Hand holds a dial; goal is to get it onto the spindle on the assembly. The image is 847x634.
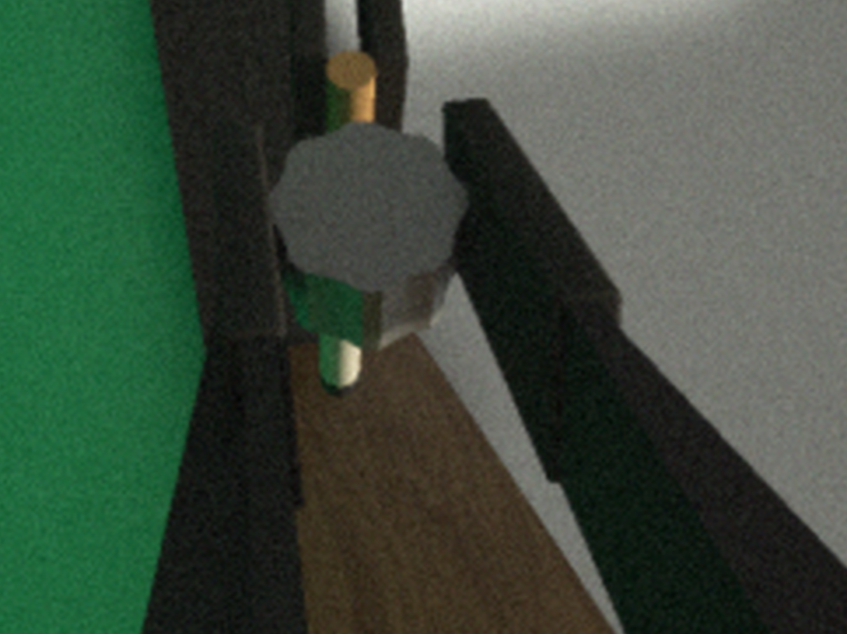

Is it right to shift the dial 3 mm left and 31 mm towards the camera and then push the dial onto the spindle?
No. That move goes the wrong way. Shift the dial 3 mm left and 31 mm away from the camera. Then slide it straight on.

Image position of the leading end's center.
(365, 267)

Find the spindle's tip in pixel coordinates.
(351, 69)

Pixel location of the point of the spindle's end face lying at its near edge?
(349, 89)

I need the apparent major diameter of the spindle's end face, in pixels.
49 px

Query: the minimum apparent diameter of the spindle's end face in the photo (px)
38 px

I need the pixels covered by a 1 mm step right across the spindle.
7.4

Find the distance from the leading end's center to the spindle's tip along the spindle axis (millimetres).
2 mm

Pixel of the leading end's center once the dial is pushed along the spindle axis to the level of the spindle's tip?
(364, 275)

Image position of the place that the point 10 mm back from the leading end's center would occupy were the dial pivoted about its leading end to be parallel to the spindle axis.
(368, 226)

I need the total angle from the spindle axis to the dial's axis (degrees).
3 deg
